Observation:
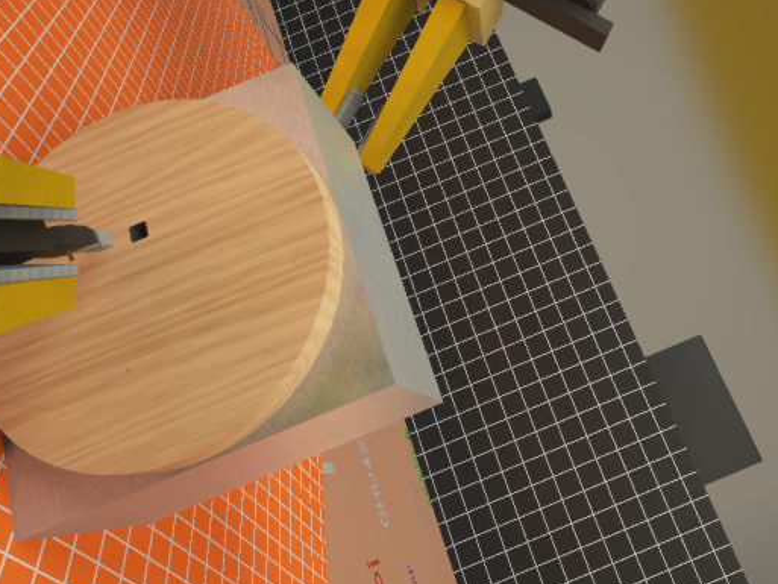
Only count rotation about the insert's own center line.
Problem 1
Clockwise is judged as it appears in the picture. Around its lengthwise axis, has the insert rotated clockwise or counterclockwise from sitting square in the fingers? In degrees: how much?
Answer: counterclockwise, 23 deg

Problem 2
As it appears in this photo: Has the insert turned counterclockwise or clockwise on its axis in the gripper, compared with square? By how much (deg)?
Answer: counterclockwise, 23 deg

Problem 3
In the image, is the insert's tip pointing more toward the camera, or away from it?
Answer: away

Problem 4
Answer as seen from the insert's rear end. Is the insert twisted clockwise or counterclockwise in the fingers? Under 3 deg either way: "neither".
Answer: counterclockwise
